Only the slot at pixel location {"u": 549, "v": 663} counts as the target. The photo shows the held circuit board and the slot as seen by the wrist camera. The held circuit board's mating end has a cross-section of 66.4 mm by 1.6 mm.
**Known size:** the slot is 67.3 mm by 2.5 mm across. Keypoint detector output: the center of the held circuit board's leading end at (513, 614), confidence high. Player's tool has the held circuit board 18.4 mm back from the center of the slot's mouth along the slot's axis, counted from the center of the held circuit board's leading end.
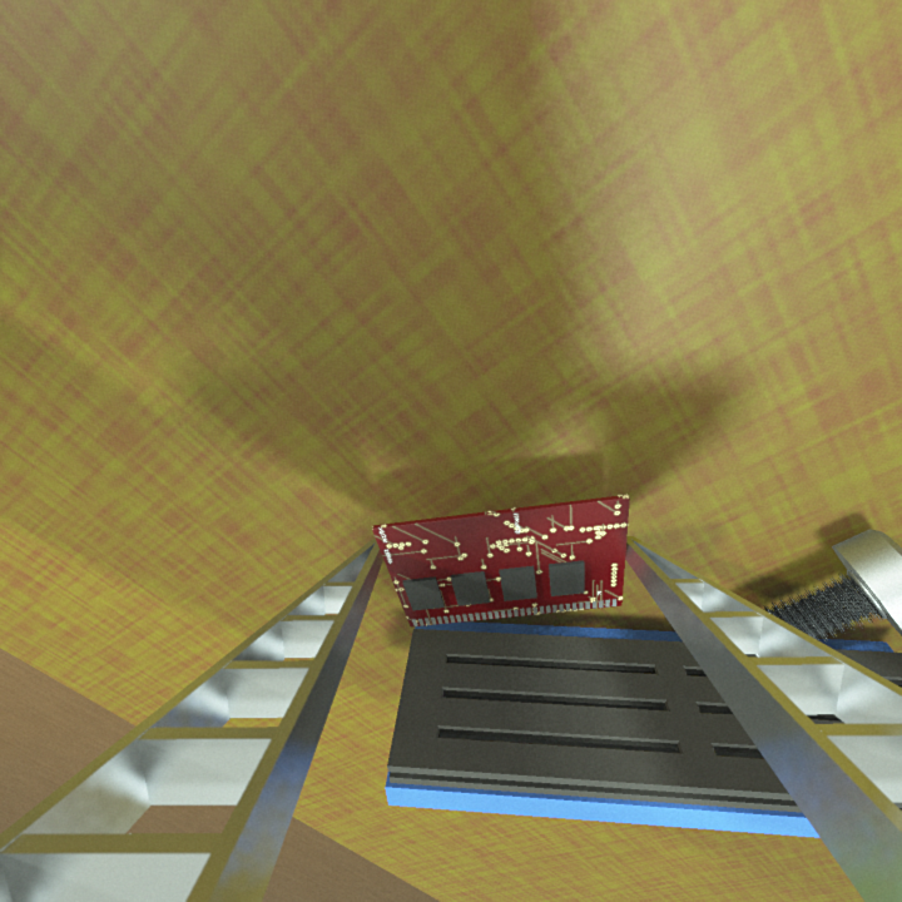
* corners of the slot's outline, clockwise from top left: (448, 655), (653, 665), (655, 672), (448, 661)
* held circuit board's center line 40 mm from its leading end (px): (499, 526)
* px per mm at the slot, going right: 3.1
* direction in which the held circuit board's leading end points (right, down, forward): [0.16, 0.78, 0.61]
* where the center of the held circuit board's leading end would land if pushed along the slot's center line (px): (511, 652)
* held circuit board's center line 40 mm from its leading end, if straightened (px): (519, 513)
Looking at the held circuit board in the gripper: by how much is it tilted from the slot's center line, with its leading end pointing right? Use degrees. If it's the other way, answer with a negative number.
7
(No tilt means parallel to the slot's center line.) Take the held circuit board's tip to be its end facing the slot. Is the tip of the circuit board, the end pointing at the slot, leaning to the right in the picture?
Yes
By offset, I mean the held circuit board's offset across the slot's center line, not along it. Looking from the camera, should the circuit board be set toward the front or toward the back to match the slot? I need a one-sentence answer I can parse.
It should be set toward the front.
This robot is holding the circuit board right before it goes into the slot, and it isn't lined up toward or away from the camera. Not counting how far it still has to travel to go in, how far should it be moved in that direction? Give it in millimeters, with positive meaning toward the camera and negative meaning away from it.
+2 mm
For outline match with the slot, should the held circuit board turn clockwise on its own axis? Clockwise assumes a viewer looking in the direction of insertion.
yes
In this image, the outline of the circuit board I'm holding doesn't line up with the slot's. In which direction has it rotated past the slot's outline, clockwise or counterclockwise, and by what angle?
Counterclockwise, 4°.
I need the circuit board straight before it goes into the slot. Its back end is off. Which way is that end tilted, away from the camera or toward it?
Toward the camera.
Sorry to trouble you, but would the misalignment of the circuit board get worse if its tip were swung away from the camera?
Yes
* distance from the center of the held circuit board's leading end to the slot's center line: 13 mm
